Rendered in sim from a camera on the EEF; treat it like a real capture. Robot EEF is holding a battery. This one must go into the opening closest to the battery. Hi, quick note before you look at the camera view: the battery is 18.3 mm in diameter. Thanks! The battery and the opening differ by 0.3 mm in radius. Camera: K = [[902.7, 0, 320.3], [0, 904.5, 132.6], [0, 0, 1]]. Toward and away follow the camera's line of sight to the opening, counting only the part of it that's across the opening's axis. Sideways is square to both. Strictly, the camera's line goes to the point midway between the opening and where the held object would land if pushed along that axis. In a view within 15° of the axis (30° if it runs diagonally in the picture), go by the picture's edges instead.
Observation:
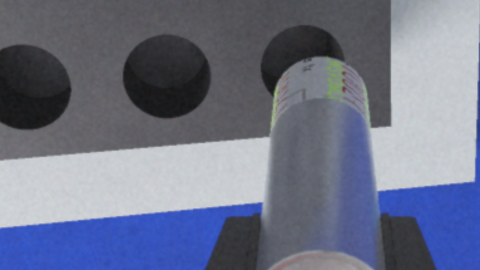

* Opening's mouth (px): (303, 66)
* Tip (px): (320, 99)
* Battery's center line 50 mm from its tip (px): (320, 244)
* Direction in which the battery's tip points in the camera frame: [0.00, -0.46, 0.89]
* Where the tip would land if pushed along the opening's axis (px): (302, 66)
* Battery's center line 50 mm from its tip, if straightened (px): (379, 203)
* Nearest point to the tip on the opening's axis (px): (321, 99)
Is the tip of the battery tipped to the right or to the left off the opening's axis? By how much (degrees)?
Right, 12°
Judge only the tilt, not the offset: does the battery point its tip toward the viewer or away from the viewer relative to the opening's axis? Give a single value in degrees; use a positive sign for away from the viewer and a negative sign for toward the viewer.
-2
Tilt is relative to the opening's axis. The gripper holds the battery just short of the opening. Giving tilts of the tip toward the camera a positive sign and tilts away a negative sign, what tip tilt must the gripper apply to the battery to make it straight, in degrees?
-2°
